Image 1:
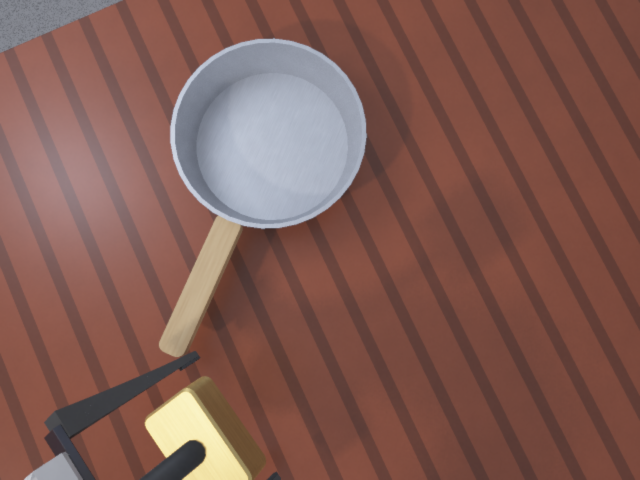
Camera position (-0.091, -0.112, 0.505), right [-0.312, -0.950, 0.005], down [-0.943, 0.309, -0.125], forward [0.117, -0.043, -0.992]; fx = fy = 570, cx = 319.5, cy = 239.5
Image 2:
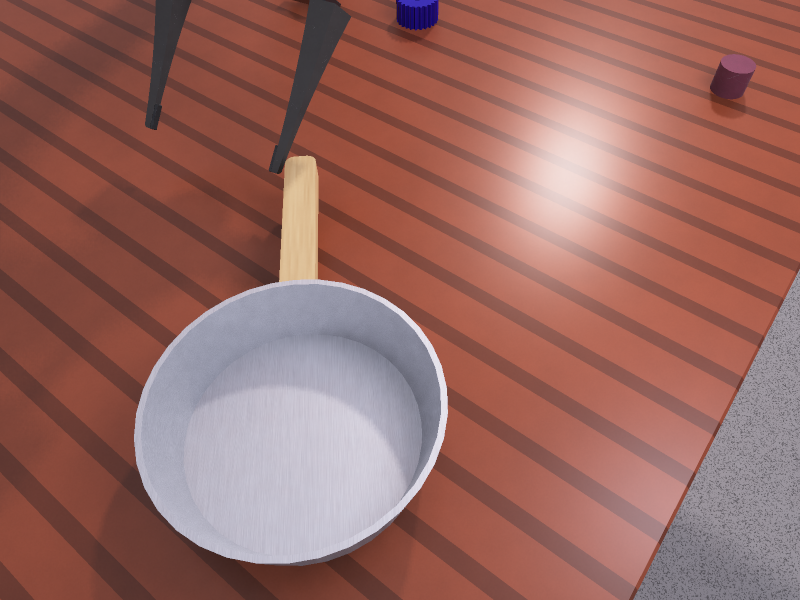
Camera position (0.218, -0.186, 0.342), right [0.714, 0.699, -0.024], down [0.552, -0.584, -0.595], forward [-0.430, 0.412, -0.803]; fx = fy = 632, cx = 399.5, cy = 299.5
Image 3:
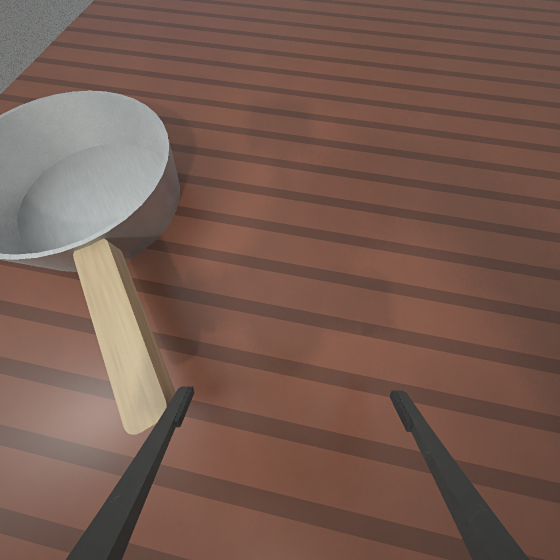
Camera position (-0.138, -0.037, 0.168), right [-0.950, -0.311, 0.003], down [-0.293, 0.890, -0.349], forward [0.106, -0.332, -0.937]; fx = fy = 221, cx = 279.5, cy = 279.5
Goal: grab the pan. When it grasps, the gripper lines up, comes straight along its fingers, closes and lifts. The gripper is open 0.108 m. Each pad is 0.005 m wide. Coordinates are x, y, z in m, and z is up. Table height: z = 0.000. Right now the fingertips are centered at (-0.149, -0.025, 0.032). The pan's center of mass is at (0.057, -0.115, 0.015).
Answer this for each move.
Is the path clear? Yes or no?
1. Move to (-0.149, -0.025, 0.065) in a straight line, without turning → Yes
